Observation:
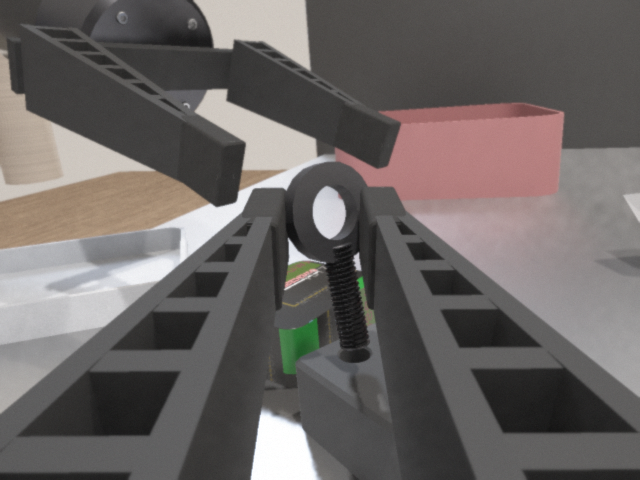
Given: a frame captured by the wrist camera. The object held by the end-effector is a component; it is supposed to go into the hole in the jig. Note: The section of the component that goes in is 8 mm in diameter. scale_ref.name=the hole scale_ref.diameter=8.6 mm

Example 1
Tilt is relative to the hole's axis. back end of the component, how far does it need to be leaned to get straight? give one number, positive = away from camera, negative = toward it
-9°

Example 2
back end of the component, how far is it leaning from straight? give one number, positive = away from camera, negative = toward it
+9°

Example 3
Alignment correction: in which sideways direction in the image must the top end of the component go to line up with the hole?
Right

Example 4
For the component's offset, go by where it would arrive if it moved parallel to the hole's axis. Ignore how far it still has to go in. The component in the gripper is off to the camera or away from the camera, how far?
To the camera, 7.4 mm.

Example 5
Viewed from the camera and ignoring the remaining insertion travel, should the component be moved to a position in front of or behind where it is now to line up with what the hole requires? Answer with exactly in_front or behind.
behind
